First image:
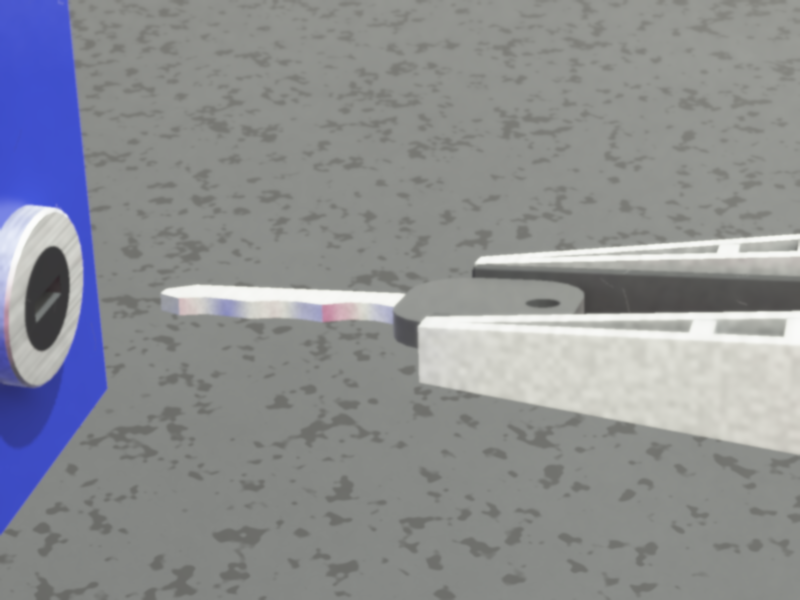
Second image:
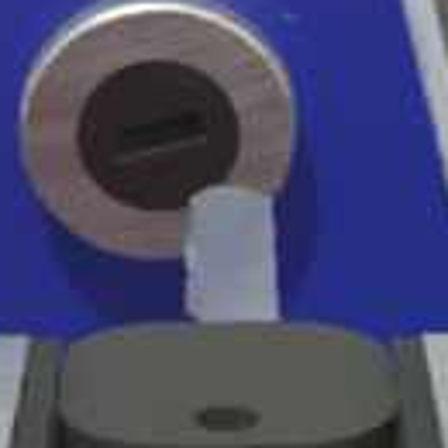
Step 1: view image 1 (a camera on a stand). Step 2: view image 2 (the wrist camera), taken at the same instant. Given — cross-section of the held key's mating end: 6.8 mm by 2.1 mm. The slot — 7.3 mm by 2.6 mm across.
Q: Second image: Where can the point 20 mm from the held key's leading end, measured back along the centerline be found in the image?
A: (226,292)

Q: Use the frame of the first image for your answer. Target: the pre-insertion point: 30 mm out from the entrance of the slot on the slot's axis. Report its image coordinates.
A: (287,329)

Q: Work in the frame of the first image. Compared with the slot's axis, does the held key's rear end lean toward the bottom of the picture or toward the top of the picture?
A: Up

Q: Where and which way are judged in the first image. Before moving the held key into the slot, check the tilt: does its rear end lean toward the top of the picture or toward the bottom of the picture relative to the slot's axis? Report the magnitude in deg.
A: Up, 4°

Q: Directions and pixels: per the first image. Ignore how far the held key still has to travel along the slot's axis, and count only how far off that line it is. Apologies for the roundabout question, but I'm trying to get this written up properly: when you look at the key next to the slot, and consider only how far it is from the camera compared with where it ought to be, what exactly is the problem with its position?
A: It's too far from the camera

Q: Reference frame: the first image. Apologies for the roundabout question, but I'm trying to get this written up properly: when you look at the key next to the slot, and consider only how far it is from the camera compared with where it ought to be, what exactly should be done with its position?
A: Move it closer to the camera

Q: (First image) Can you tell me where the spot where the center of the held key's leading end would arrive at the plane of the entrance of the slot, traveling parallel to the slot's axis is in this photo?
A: (64,287)

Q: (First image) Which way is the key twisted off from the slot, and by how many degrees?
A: Clockwise, 14°

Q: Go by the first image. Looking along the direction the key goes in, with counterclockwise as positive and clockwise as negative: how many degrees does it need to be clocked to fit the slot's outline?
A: 14°

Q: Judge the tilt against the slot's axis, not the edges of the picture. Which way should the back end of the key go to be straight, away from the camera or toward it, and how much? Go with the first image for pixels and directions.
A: Away from the camera, 3 degrees.

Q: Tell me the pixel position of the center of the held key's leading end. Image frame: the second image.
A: (225,199)

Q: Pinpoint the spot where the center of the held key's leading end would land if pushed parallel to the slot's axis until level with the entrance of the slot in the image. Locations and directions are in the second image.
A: (221,133)

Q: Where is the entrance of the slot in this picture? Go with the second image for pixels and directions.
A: (158,136)

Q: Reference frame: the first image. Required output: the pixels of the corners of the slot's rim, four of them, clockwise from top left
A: (58,274), (61,293), (36,323), (33,303)

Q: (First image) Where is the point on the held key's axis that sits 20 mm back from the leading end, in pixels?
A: (322,306)

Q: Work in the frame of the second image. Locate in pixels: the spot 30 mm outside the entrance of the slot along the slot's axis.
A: (159,300)

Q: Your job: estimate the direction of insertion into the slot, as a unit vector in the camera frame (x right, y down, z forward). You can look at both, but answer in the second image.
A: [-0.01, -0.42, 0.91]

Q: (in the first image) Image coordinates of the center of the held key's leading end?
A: (164,299)

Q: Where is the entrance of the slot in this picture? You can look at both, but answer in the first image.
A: (47,298)

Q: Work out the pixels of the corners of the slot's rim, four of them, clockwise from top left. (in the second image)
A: (108,132), (199,109), (207,140), (117,162)
